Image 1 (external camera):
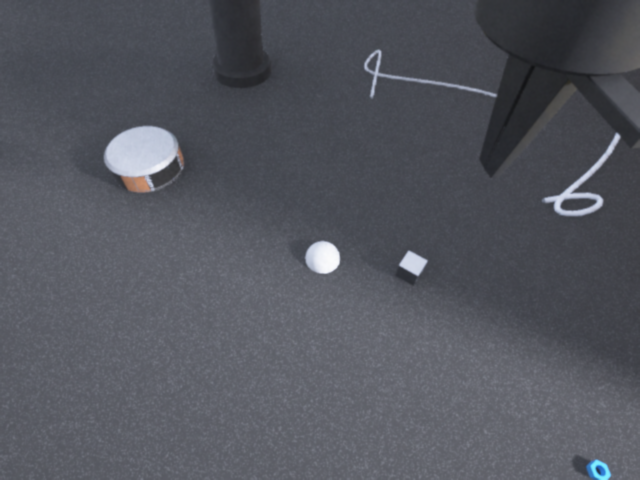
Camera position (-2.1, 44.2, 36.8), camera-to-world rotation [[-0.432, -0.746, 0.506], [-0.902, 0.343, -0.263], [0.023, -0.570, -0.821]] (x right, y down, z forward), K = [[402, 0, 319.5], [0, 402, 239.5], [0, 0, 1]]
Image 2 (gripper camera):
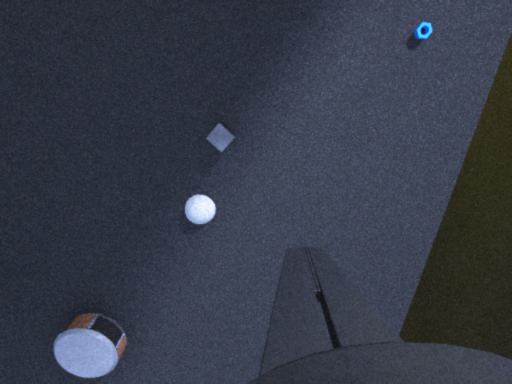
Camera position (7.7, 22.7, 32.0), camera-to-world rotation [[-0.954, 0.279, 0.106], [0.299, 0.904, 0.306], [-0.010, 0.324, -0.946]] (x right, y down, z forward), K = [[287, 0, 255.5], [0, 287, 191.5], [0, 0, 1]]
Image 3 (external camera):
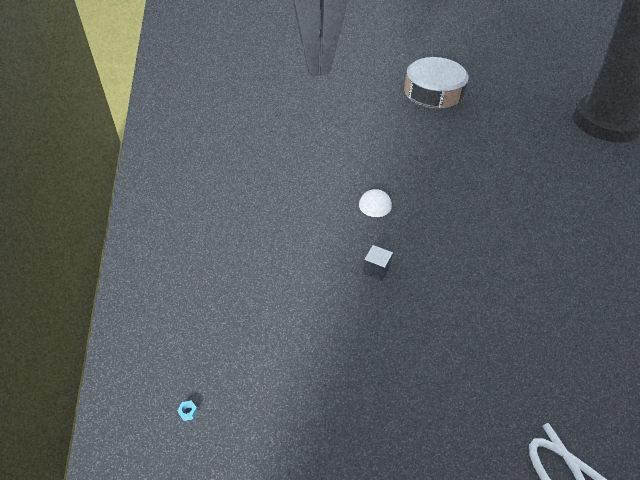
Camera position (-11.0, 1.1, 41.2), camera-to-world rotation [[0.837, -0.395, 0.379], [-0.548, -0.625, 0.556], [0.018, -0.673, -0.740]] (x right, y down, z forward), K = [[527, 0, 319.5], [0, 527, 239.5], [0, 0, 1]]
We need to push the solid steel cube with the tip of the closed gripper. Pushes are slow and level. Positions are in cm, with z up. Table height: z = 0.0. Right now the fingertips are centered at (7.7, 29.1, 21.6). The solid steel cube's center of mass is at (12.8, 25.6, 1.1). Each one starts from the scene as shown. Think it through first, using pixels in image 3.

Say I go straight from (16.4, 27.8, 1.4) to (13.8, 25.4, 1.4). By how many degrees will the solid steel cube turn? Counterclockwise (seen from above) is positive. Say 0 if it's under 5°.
Center of mass: (377, 263)
Path: (393, 232) to (387, 257)
Looking along the push, its line passes 0.8 cm left of the center of mass.
Pushing on the left turns it clockwise.
Answer: -14

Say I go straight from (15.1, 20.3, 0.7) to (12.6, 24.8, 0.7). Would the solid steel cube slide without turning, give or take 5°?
Center of mass: (377, 263)
Path: (430, 291) to (381, 271)
Looking along the push, its line passes 0.6 cm left of the center of mass.
Pushing on the left turns it clockwise.
Answer: No

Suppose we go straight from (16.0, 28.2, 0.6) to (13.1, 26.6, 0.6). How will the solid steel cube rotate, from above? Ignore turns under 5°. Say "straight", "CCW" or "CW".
Center of mass: (377, 263)
Path: (387, 237) to (374, 258)
Looking along the push, its line passes 0.7 cm right of the center of mass.
Pushing on the right turns it counterclockwise.
Answer: CCW
